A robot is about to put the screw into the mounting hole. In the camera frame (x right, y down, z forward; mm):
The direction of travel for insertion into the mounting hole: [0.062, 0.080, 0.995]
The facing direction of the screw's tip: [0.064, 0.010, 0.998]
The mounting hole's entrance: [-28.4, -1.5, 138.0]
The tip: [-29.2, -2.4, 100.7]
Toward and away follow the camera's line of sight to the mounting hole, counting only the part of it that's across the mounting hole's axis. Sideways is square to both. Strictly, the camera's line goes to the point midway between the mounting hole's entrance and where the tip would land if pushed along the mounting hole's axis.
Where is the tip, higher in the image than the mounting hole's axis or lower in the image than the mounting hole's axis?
lower

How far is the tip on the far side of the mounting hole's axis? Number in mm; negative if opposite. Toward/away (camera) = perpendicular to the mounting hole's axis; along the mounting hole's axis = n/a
-2.1

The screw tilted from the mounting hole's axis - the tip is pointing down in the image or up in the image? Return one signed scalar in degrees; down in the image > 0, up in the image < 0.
-4
